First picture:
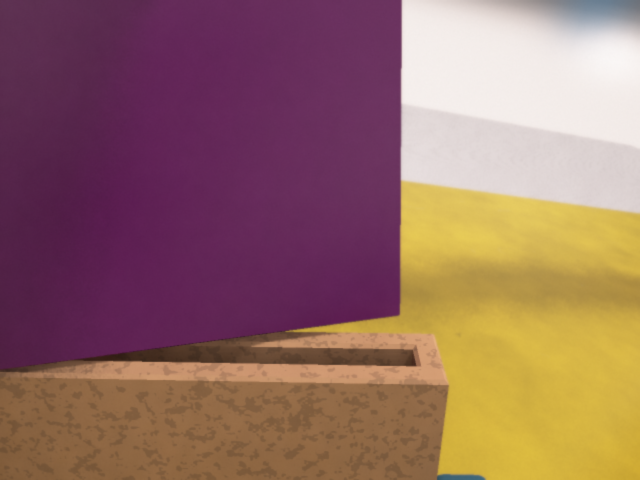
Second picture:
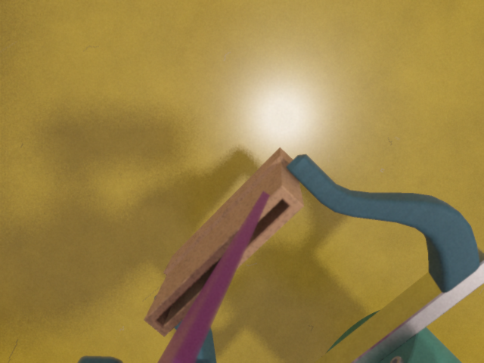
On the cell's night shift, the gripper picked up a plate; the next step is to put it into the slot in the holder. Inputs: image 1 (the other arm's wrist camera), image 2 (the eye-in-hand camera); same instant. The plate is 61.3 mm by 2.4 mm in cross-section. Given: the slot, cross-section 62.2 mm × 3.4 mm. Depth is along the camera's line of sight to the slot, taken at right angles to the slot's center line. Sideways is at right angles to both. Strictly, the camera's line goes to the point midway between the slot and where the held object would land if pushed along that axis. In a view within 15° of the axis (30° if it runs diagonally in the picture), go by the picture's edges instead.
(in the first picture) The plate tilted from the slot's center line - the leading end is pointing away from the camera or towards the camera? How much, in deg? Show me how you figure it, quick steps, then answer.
If it were straight, the plate would be seen about 56° from end-on
It's seen about 63° from end-on
Its tail end leans 63 - 56 = 7° away from the camera, so its leading end points towards the camera
=> towards, 7°
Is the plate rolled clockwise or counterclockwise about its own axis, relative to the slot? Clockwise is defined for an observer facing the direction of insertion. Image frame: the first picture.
counterclockwise
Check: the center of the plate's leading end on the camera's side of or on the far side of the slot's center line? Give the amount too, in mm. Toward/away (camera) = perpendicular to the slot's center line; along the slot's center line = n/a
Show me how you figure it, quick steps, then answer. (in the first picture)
The first picture: leading end at [148, 345], slot at [151, 350]
The second picture: leading end at [218, 269], slot at [218, 267]
Let g be the gap along the axis, d the offset away from the first picture's camera, and s the offset to the right in the first picture
s ≈ -0.3 mm
In the first picture it looks 0.6 mm out along the axis: 0.83 g + 0.56 d = 0.6
In the second picture it looks 0.2 mm across the axis (right is positive): -0.99 d + 0.1 s = 0.2
Solving: g = 0.9 mm, d = -0.2 mm
=> camera's side, 0.2 mm
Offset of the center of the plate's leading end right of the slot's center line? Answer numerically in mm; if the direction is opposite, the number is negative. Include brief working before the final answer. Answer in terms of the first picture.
Leading end at [148, 345], slot at [151, 350]
Gap along the axis ≈ 0.9 mm
Pushed straight in, it lands at [149, 352]
Its miss has a component of 2.4 px left
Scale that way ≈ 8.95 px/mm
Offset = 2.4 / 8.95 = 0.3 mm
=> -0.3
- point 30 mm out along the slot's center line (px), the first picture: [111, 91]
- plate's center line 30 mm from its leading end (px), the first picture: [105, 79]
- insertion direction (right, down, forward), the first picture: [0.00, 0.91, 0.41]
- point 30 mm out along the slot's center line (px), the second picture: [203, 322]
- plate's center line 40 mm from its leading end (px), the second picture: [177, 344]
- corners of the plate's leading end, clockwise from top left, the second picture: [262, 191], [269, 195], [180, 337], [174, 333]
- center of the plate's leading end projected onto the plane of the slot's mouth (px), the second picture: [219, 267]
